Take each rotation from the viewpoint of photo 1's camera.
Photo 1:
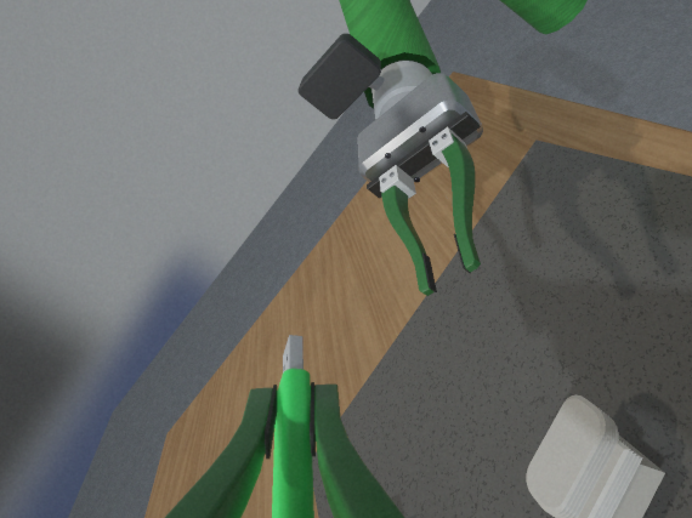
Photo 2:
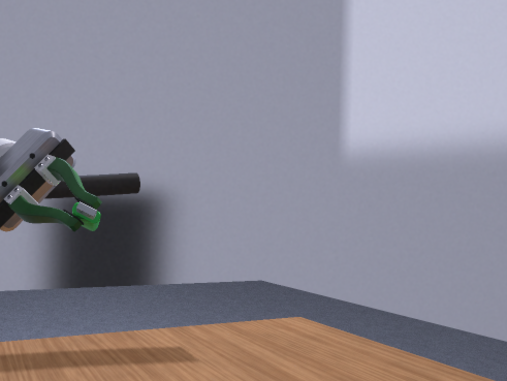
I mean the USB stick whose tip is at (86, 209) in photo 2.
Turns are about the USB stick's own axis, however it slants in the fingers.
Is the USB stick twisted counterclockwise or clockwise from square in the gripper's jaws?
Clockwise
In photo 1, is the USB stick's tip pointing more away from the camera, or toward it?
Away
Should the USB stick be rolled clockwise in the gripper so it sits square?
No
